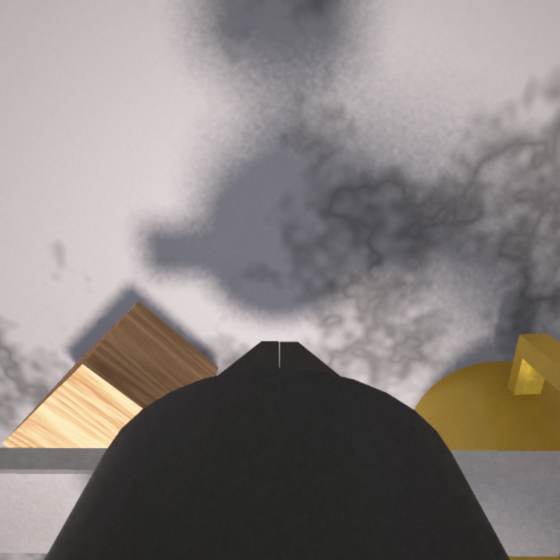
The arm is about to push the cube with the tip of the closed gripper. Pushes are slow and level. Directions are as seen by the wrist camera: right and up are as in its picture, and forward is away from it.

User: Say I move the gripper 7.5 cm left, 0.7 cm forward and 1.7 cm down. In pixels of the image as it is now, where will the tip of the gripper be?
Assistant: (77, 390)

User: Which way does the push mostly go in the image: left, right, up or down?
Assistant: left

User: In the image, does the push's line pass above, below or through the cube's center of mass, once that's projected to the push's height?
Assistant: Above it

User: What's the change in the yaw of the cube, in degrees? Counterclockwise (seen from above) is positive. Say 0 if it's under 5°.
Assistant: 33

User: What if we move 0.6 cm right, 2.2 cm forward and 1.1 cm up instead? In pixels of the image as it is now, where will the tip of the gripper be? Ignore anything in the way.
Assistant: (294, 313)

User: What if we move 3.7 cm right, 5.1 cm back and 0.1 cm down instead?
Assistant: (454, 401)

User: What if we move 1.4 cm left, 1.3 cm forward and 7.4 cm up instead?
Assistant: (244, 153)
